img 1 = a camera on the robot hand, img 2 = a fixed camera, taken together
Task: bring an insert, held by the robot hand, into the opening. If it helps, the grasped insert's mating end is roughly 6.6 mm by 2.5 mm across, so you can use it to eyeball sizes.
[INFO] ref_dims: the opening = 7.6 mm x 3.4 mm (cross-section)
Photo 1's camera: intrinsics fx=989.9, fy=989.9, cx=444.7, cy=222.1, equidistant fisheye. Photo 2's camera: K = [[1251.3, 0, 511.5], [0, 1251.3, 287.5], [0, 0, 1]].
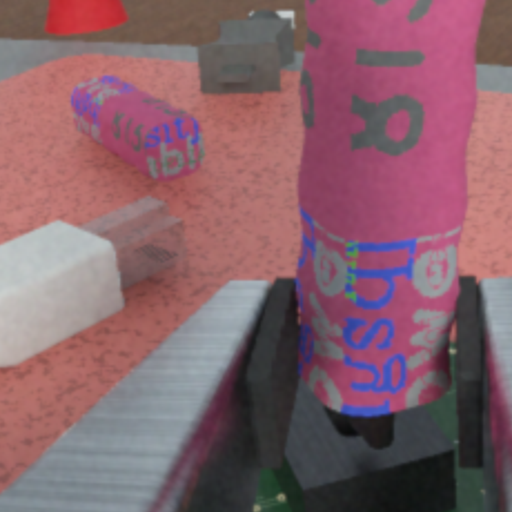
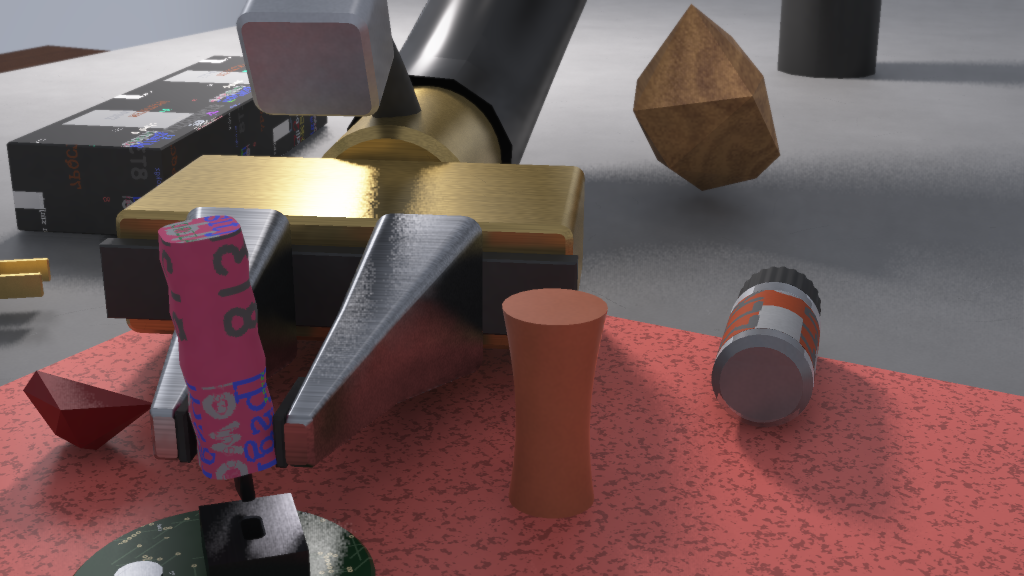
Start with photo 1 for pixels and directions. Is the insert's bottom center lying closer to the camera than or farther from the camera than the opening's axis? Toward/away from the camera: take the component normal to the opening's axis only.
closer

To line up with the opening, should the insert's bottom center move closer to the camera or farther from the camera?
farther

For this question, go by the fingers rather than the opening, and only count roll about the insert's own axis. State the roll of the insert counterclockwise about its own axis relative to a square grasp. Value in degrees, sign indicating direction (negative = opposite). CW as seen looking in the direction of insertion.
30

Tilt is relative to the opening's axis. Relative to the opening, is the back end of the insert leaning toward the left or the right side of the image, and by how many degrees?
Toward the right side, 5 degrees

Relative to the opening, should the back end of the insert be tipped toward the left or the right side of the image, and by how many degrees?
Toward the left side, 5 degrees

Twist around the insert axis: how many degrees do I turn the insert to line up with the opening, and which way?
6°, clockwise
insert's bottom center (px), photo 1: [369, 431]
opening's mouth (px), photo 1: [346, 415]
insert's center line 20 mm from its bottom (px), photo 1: [378, 248]
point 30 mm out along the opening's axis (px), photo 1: [328, 147]
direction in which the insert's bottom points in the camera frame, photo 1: [-0.07, 0.92, 0.39]
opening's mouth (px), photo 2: [252, 527]
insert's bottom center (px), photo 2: [245, 493]
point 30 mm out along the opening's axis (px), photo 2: [240, 364]
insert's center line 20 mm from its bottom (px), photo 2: [227, 389]
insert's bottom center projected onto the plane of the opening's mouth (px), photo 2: [246, 507]
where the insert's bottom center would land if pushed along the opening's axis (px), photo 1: [371, 452]

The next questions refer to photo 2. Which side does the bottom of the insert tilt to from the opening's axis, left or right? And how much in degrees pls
5° right

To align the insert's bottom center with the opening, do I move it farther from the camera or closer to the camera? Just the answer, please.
closer
